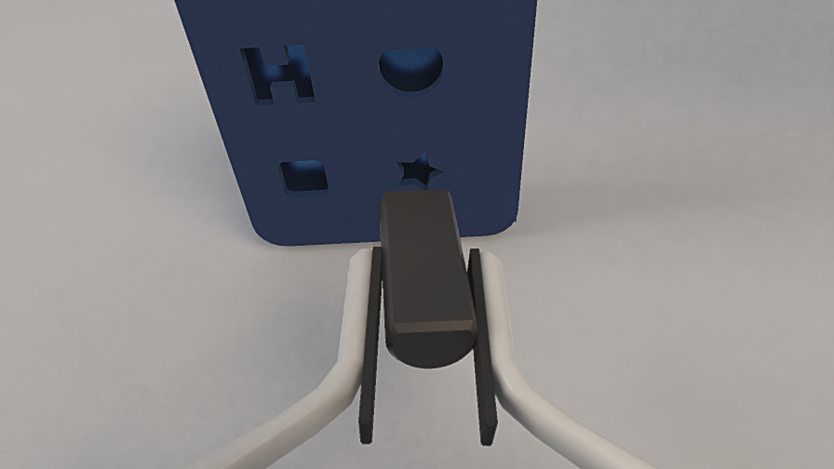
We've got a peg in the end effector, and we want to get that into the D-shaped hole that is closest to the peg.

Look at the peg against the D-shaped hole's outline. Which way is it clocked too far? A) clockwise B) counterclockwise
A
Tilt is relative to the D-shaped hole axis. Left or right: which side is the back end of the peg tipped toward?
Right
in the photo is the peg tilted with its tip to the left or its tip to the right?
left
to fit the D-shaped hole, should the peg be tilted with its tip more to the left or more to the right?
right
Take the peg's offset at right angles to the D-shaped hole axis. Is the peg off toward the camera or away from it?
away
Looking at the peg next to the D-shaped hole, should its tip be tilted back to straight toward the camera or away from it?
Its tip should be tilted back toward the camera.
